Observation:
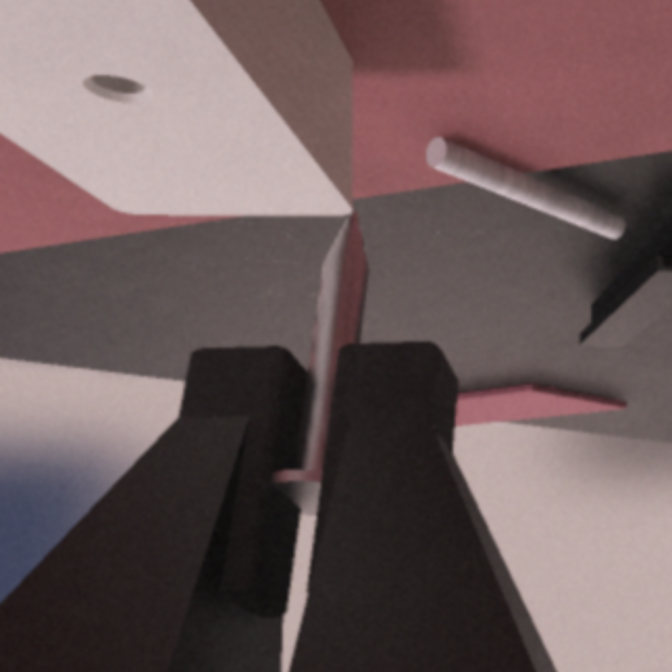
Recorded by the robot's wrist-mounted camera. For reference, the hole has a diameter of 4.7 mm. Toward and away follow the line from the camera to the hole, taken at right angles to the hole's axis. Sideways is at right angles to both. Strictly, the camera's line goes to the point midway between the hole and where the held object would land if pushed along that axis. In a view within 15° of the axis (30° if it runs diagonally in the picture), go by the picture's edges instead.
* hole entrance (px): [118, 89]
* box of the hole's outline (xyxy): [90, 78, 145, 100]
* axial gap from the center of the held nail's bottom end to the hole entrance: 11.5 mm
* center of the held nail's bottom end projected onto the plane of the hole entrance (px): [354, 101]
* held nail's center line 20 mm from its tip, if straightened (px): [353, 410]

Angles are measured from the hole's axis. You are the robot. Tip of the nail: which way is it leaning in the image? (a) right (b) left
a

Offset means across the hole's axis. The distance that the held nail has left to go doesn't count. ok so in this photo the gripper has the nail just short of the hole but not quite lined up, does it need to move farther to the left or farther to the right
farther to the left

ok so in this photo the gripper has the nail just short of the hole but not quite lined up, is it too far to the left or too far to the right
too far to the right

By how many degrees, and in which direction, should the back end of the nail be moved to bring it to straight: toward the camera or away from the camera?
16°, away from the camera

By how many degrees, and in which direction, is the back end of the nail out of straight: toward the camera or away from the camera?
16°, toward the camera
